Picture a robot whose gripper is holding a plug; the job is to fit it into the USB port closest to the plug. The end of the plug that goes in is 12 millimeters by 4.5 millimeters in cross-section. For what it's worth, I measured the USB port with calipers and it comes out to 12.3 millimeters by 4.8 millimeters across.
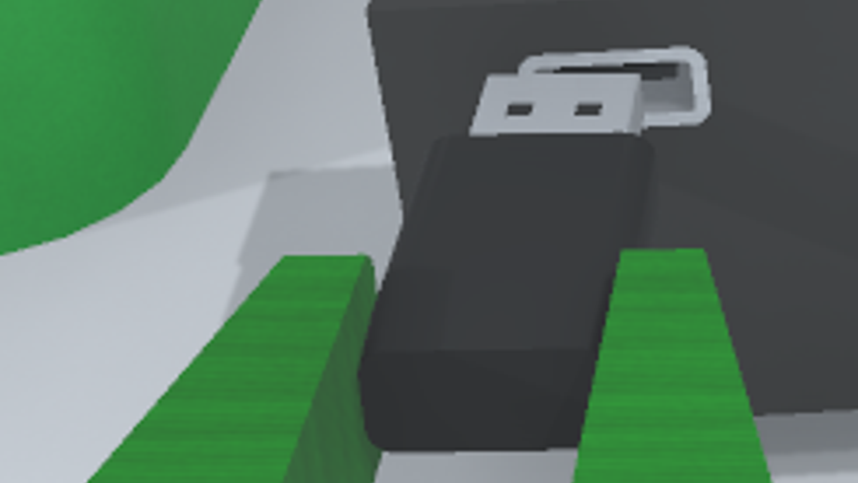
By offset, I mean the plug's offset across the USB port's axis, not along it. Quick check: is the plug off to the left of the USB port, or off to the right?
It's off to the left.
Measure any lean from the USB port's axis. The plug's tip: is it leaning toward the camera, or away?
away
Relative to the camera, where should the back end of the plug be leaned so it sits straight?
Away from the camera
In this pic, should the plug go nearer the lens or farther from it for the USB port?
Nearer
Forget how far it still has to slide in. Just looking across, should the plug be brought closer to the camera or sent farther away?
closer
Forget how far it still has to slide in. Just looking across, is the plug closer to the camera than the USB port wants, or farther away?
farther away
